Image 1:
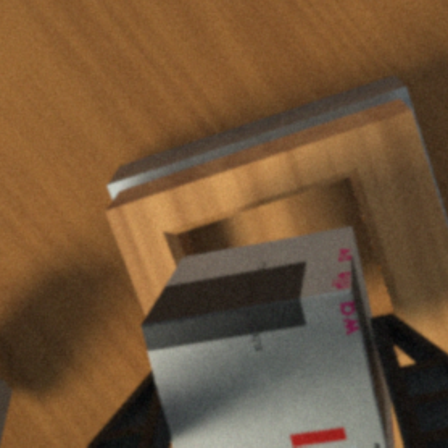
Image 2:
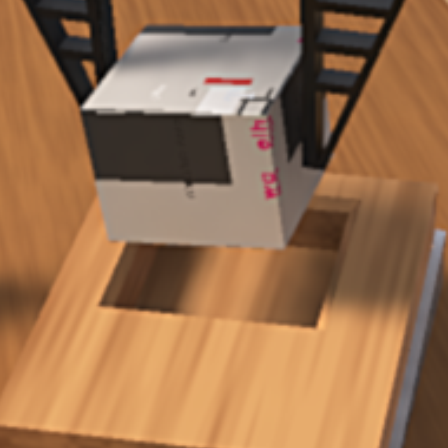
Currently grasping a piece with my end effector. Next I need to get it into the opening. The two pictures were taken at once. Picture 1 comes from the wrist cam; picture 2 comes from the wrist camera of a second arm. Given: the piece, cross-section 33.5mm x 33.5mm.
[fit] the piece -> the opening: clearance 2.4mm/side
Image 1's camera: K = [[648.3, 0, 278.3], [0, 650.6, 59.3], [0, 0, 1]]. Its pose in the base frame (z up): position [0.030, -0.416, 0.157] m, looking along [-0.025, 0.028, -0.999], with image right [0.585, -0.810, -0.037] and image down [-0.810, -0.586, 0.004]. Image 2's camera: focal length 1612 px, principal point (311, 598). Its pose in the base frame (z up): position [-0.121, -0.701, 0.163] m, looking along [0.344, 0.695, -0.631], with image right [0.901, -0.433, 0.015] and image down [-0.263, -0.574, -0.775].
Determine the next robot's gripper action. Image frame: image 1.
Tilt the piece's back end 7 degrees to the right, pivoting on its leading end. Roll it 5 degrees anticlockwise, as seen from its back end. Then slide it straight in.
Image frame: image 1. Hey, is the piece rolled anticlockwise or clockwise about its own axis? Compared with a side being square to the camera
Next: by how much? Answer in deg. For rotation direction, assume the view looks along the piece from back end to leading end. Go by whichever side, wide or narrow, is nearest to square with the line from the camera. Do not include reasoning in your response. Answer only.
24 degrees anticlockwise
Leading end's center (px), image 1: (285, 323)
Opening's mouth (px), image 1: (291, 292)
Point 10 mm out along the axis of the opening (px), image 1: (293, 317)
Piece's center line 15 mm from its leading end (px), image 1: (276, 369)
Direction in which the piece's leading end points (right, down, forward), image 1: [0.12, -0.12, 0.99]
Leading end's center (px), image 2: (223, 198)
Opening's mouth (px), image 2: (234, 250)
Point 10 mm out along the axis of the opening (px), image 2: (231, 205)
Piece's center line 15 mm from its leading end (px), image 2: (211, 123)
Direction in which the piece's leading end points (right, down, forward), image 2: [0.11, 0.73, 0.68]
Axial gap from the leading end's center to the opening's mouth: 11 mm
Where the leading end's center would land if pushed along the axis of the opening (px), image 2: (226, 250)
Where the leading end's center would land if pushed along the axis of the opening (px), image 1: (285, 294)
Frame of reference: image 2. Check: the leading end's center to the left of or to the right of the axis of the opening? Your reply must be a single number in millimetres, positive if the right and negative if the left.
-1
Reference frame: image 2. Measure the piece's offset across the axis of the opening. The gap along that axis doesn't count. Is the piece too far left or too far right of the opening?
left
